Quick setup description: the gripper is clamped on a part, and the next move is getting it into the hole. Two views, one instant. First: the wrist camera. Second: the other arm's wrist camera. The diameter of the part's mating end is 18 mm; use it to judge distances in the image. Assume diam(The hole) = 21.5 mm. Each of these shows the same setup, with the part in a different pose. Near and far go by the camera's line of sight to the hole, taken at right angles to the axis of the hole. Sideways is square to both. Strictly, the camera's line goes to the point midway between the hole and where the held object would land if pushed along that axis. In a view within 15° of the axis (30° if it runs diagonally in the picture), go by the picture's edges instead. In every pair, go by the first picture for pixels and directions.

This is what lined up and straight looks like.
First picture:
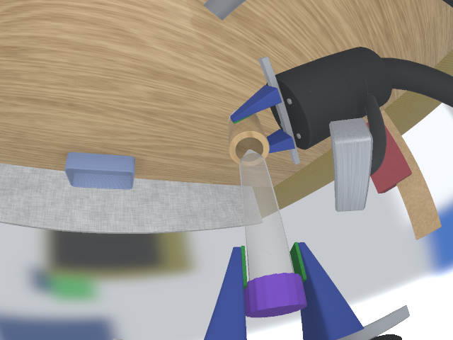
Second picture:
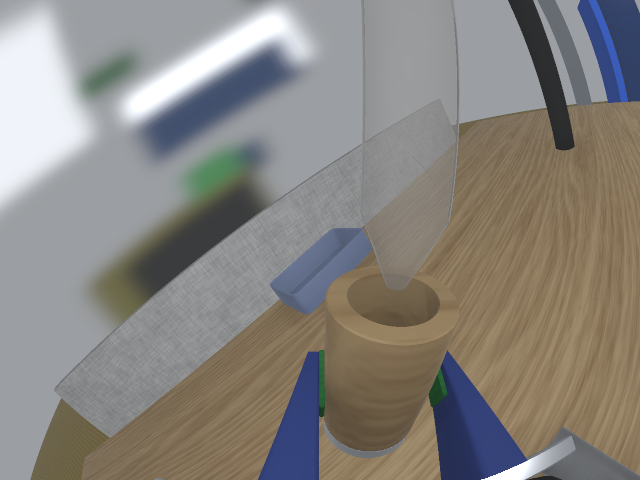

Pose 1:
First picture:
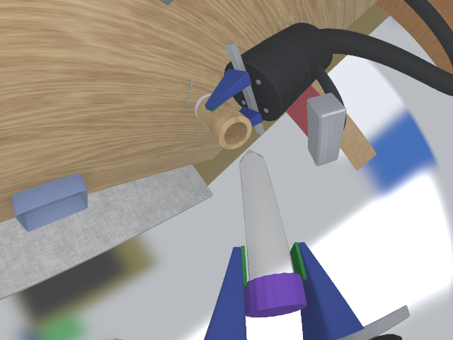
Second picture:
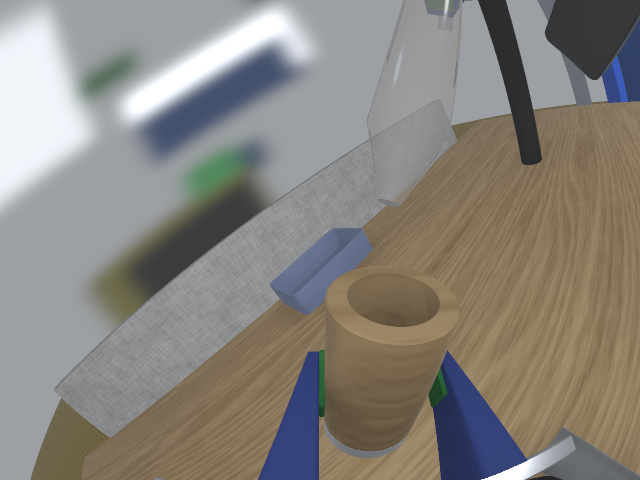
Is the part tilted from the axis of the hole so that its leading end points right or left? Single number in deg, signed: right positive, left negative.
+16
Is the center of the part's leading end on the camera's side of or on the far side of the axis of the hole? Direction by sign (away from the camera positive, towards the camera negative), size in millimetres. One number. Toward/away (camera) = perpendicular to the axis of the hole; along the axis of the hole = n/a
+2.8

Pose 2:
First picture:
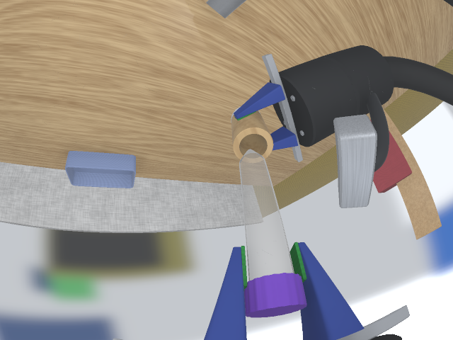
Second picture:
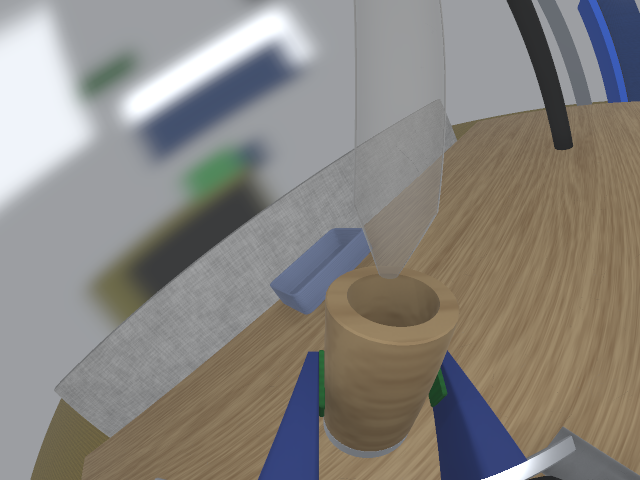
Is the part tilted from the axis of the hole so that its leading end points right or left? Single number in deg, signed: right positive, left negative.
0
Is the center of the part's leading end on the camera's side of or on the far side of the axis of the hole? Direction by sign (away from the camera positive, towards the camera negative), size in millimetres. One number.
+1.5

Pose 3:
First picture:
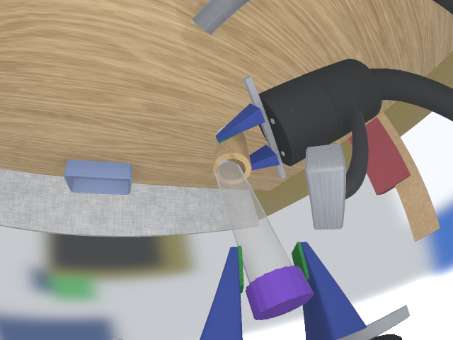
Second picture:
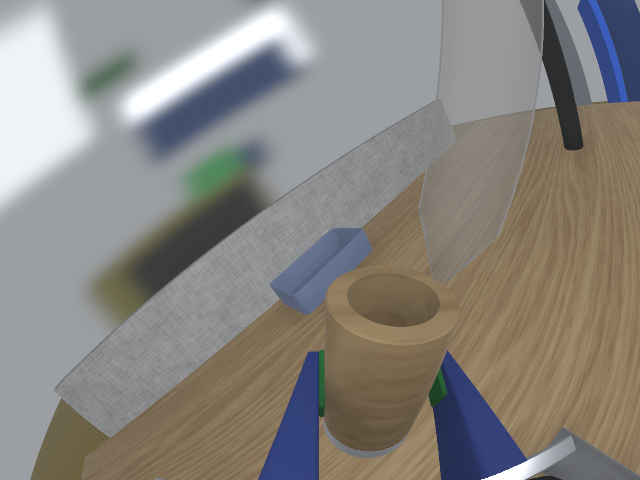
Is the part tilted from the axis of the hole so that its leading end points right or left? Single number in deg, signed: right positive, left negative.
-12
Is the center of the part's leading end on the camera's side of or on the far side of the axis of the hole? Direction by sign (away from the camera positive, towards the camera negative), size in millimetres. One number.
-10.0

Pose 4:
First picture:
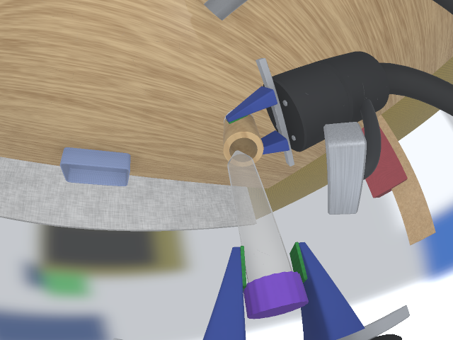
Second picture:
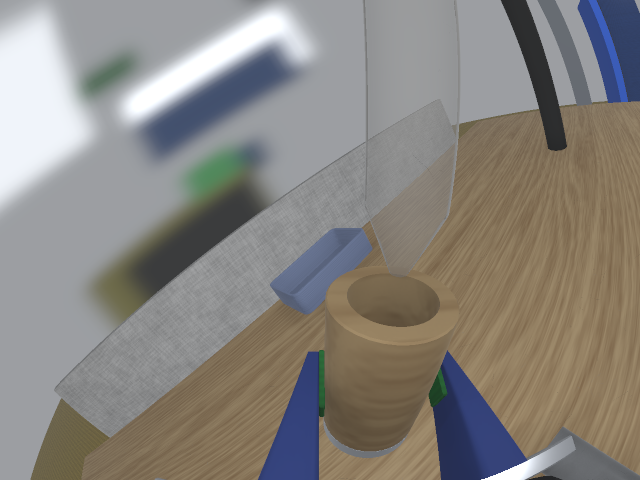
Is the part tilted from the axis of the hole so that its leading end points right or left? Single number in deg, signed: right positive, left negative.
-5

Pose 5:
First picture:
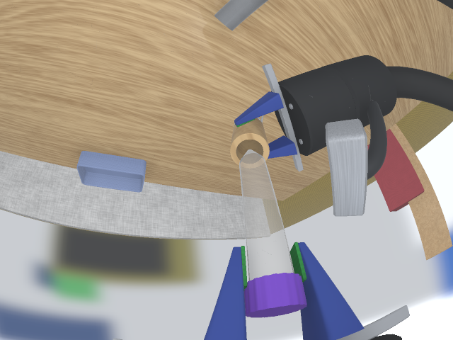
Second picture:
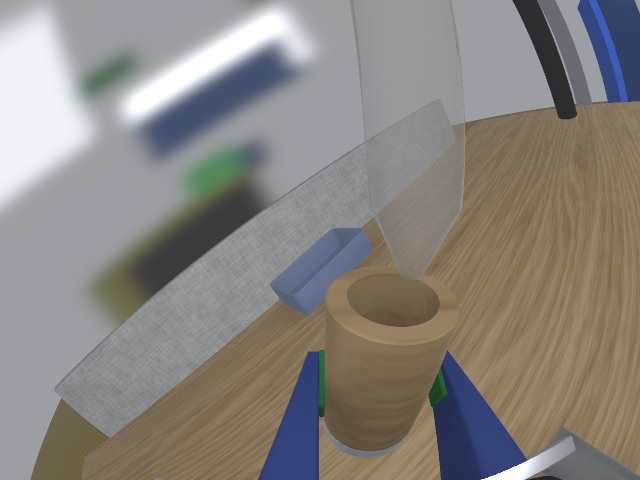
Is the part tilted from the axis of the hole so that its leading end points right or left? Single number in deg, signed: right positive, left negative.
-5
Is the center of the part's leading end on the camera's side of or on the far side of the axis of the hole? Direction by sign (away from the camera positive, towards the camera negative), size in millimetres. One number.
-3.0
